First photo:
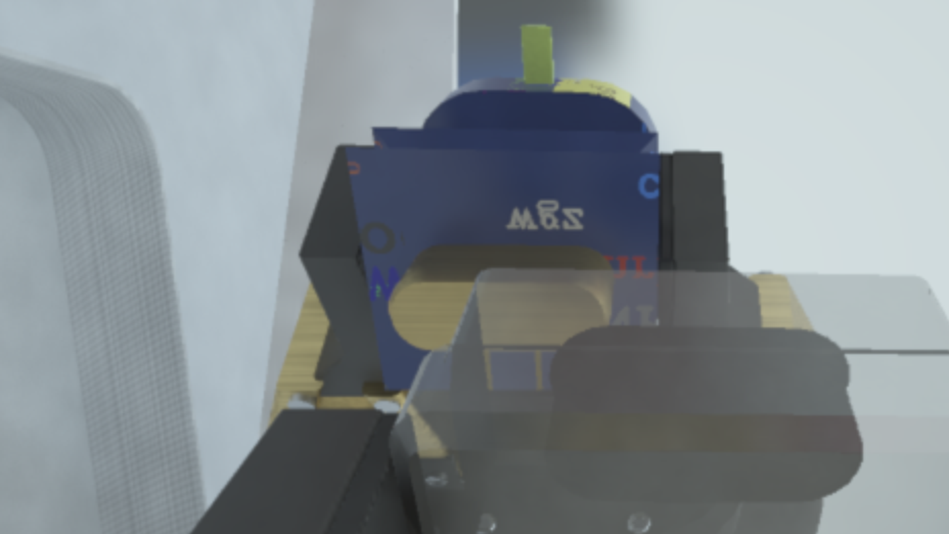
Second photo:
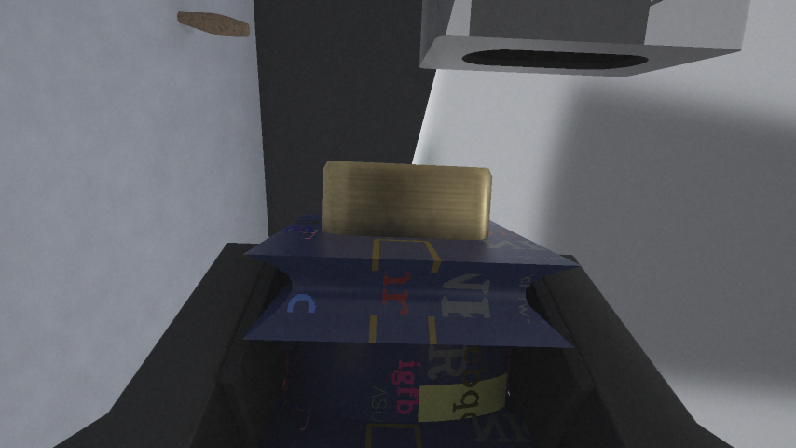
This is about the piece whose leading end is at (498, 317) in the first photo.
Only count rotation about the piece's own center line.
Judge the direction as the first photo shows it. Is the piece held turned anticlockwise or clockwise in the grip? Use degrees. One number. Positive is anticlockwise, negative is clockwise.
0.0
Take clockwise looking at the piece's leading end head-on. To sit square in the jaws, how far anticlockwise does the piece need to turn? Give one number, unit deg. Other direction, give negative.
0.0
